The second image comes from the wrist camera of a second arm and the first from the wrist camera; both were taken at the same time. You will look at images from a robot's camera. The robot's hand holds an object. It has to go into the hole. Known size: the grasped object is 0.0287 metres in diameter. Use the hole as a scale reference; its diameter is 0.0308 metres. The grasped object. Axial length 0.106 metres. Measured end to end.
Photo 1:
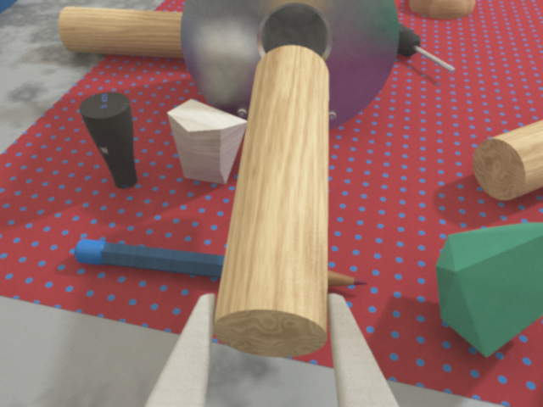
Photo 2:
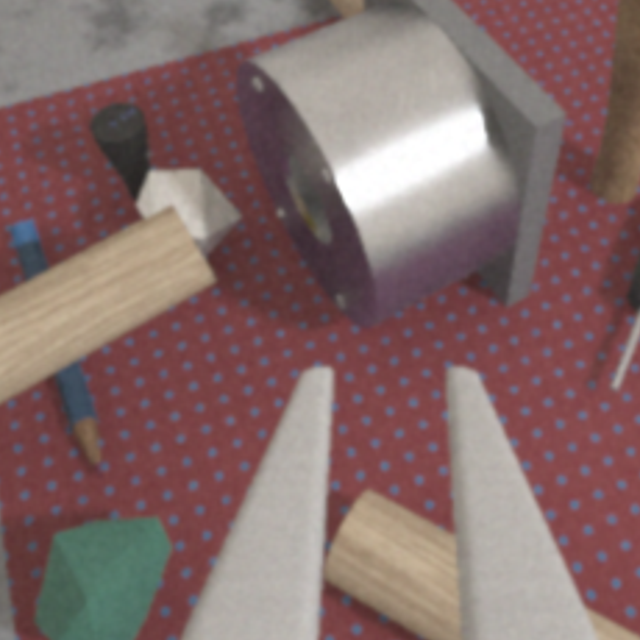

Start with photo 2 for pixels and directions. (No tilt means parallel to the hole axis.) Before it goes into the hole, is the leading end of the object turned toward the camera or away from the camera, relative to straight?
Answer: toward
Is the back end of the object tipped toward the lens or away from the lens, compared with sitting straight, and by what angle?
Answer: Away from the lens, 7°
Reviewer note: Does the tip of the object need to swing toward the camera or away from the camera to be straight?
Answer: The tip needs to swing 7° away from the camera.
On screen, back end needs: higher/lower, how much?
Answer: Higher, 4°
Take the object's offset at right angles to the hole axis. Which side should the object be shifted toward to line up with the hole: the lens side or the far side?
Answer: the far side
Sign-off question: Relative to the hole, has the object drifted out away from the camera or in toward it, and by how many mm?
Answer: In toward the camera, 2.7 mm
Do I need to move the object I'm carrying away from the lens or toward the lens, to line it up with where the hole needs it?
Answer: I need to move it away from the lens.
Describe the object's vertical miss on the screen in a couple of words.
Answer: Too far up
